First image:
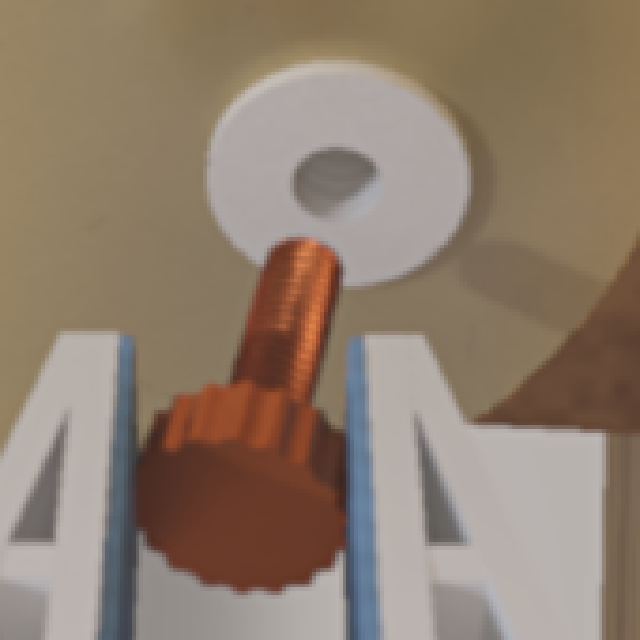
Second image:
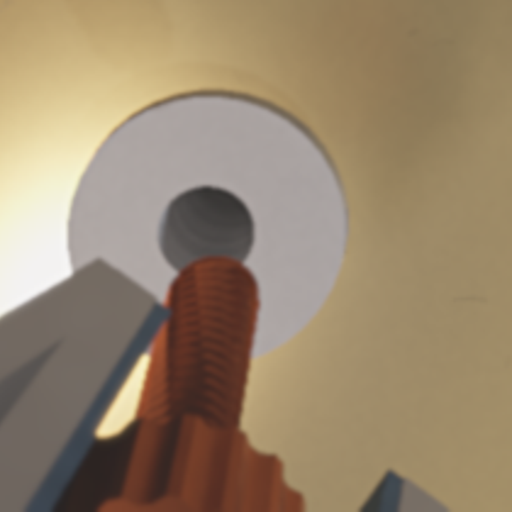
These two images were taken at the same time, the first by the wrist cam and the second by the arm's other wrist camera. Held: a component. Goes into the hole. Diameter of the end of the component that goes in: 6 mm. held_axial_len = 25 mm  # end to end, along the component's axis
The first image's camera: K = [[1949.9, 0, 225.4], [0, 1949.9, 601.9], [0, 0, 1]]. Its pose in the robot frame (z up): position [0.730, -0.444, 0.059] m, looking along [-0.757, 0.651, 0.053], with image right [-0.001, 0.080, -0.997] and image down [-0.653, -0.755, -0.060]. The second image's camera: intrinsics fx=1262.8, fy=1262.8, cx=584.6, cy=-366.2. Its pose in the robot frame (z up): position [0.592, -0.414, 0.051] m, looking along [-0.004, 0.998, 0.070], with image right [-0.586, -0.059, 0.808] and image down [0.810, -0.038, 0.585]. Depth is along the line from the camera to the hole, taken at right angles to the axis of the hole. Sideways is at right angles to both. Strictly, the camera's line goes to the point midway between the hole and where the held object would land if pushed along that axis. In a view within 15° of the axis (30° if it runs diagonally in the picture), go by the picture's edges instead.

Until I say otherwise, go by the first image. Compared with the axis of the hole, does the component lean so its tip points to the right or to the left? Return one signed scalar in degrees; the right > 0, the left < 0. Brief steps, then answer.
Tip at (304, 266)
20 mm back along its center line: (252, 462)
If it were straight, that would be at (287, 465)
The difference has a component of 35.9 px to the left
At about 15.4 px/mm, that's 35.9 / 15.4 = 2.3 mm
Its tail end leans asin(2.3 / 20) = 7° that way, so its tip points to the right
=> 7
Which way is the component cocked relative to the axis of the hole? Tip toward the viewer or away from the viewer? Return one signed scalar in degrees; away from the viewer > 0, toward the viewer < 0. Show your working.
Tip at (304, 266)
20 mm back along its center line: (252, 462)
If it were straight, that would be at (287, 465)
The difference has a component of 2.0 px away from the viewer
At about 10.88 px/mm, that's 2.0 / 10.88 = 0.2 mm
Its tail end leans asin(0.2 / 20) = 1° that way, so its tip points toward the viewer
=> -1
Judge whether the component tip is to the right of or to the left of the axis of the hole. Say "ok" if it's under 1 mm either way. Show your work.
Tip at (304, 266), hole at (337, 185)
Gap along the axis ≈ 7.9 mm
Pushed straight in, it lands at (310, 198)
Its miss has a component of 26.1 px to the left
Scale that way ≈ 13.54 px/mm
Offset = 26.1 / 13.54 = 1.9 mm
=> Left
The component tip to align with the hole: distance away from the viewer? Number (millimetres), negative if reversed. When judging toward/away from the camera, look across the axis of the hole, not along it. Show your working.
The first image: tip at (304, 266), hole at (337, 185)
The second image: tip at (214, 296), hole at (206, 233)
Let g be the gap along the axis, d the offset away from the first image's camera, and s the offset to the right in the first image
s ≈ -1.9 mm
In the first image it looks 5.8 mm out along the axis: 0.6 g + 0.8 d + 0.01 s = 5.8
In the second image it looks 3.1 mm out along the axis: 0.49 g - 0.85 d - 0.18 s = 3.1
Solving: g = 7.9 mm, d = 1.3 mm
=> -1.3
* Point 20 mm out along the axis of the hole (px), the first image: (324, 369)
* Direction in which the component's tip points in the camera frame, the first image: [0.20, -0.75, 0.64]
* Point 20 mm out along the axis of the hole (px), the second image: (117, 422)
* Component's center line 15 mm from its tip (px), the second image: (175, 474)
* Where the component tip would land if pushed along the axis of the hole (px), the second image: (240, 233)
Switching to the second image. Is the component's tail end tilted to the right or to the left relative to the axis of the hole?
Right
